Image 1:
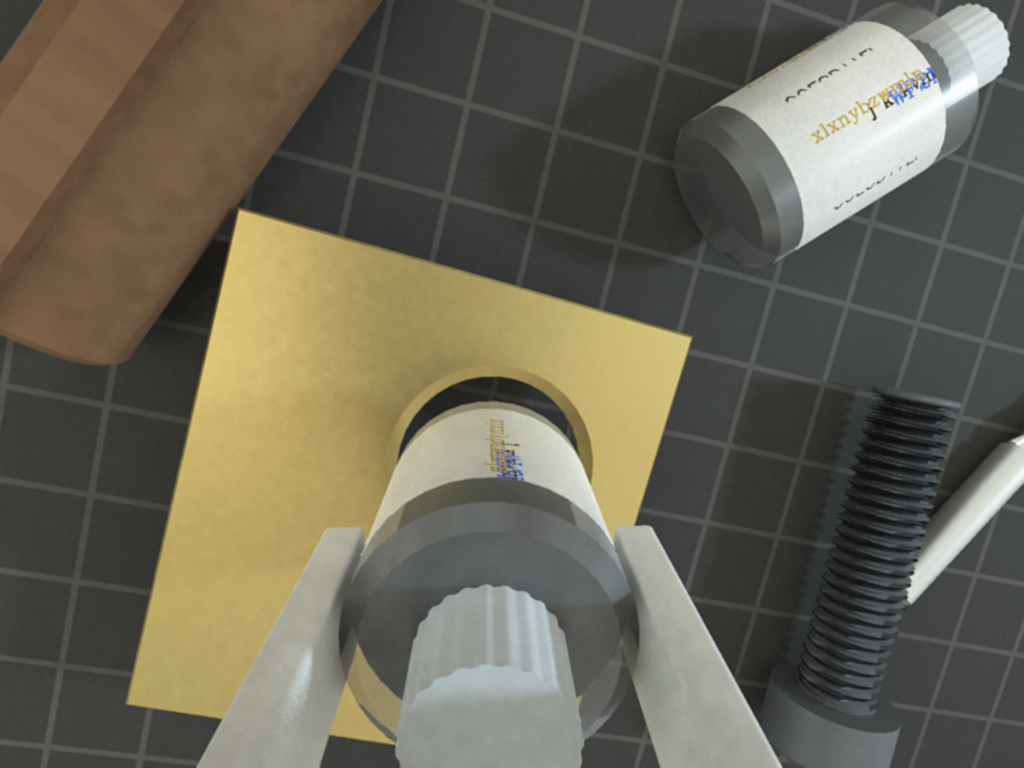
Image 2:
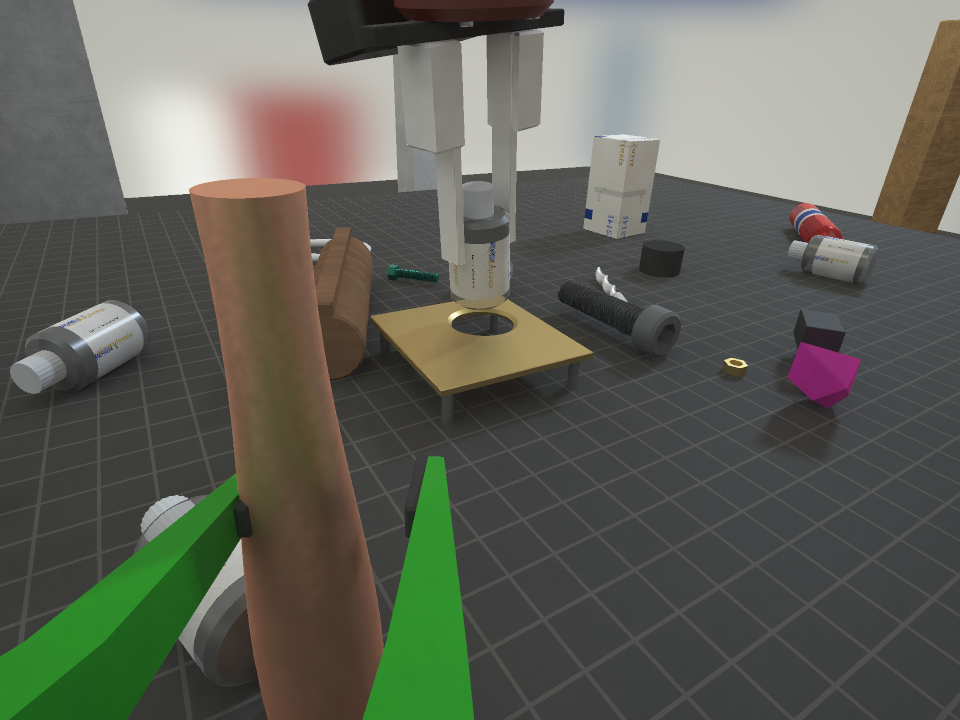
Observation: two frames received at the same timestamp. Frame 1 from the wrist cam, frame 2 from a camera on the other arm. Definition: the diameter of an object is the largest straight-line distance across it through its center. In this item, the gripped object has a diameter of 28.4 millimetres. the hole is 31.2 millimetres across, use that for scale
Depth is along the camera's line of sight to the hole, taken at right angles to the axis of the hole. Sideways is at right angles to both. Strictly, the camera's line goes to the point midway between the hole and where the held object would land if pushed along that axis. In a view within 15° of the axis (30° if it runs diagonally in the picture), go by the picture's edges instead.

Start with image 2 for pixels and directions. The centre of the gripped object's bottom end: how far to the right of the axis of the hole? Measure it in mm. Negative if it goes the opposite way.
-2
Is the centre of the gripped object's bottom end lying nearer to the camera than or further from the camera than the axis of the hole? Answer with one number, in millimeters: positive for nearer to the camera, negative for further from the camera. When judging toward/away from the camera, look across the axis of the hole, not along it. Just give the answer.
1
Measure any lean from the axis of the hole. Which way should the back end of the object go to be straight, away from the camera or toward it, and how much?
Away from the camera, 7.9 degrees.
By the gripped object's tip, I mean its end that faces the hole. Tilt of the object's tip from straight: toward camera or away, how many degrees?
Away, 7.9°
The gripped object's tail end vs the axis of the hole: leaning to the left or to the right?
Left
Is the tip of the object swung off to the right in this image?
Yes.
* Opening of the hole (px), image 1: (491, 469)
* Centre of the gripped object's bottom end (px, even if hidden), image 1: (489, 490)
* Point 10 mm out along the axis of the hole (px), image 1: (499, 486)
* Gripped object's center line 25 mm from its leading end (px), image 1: (489, 568)
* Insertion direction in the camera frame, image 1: [-0.15, -0.16, 0.98]
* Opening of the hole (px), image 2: (482, 321)
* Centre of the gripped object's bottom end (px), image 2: (480, 297)
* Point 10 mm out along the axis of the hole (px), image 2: (483, 302)
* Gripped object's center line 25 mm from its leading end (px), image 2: (479, 249)
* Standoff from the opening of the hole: 13 mm
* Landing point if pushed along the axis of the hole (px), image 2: (479, 321)
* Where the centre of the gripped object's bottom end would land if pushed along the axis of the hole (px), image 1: (479, 467)
